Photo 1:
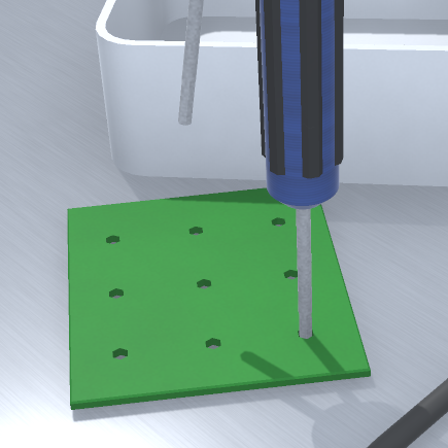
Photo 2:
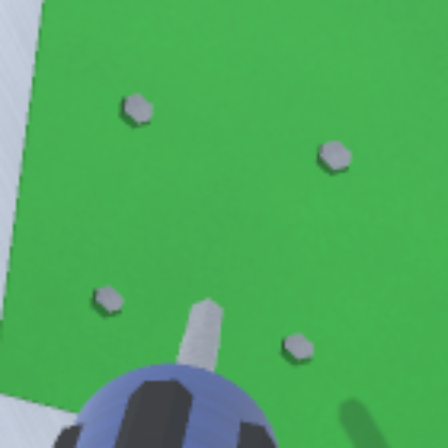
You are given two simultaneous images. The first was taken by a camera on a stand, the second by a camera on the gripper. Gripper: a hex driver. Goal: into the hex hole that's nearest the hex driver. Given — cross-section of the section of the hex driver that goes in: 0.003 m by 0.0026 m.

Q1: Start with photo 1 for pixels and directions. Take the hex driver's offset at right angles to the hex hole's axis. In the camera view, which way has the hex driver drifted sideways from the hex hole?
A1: To the left
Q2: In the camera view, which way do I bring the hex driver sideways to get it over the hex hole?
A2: To the right
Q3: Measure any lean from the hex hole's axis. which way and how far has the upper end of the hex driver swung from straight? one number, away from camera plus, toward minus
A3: +10.1°
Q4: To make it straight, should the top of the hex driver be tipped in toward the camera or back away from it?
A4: It should be tipped 10.1 degrees in toward the camera.
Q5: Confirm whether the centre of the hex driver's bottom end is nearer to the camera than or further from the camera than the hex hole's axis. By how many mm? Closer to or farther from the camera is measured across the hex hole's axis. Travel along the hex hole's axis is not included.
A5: 0.1 mm nearer
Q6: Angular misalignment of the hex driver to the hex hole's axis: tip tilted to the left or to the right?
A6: left
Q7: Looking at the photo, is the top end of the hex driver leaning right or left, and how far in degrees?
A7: Right, 9.6°
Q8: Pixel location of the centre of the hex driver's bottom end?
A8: (184, 123)
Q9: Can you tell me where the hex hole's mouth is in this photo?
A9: (204, 283)
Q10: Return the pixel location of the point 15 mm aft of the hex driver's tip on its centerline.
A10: (191, 56)
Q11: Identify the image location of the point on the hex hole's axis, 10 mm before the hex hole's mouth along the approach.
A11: (201, 250)
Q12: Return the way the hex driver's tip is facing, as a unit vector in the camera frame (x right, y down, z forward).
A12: [-0.10, 0.90, 0.43]
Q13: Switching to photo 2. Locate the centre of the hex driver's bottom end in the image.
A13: (206, 315)
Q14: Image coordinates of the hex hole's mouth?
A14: (333, 158)
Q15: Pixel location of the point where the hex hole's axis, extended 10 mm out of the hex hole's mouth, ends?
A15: (311, 189)
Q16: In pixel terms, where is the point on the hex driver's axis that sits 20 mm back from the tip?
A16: (192, 377)
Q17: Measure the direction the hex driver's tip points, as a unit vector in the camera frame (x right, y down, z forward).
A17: [0.08, -0.29, 0.95]
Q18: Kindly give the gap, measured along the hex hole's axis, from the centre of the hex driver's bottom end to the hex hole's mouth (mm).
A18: 44.5
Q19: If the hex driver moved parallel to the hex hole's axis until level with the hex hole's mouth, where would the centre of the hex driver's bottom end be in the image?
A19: (319, 154)
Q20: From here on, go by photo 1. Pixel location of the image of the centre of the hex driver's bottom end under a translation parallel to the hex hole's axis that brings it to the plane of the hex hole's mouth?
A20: (198, 284)
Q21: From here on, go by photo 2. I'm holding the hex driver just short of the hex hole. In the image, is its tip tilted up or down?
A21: Down
